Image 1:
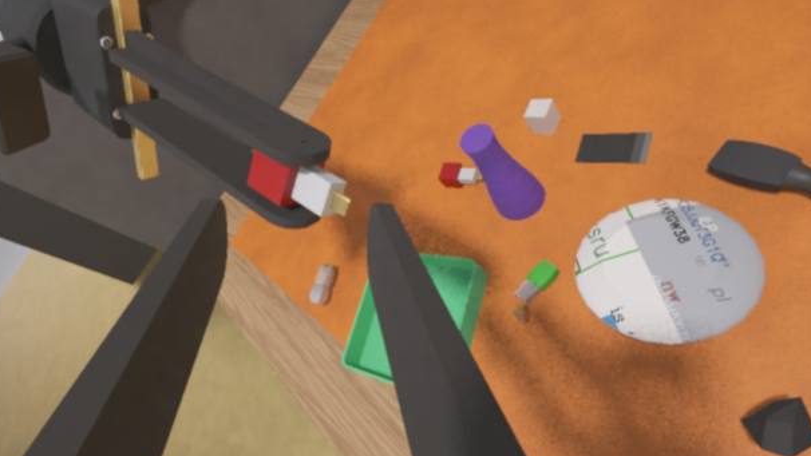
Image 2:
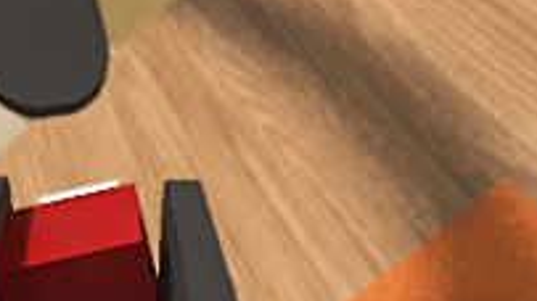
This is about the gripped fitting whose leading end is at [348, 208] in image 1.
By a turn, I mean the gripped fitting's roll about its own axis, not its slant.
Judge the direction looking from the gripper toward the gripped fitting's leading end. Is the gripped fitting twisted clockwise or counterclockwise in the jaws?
counterclockwise
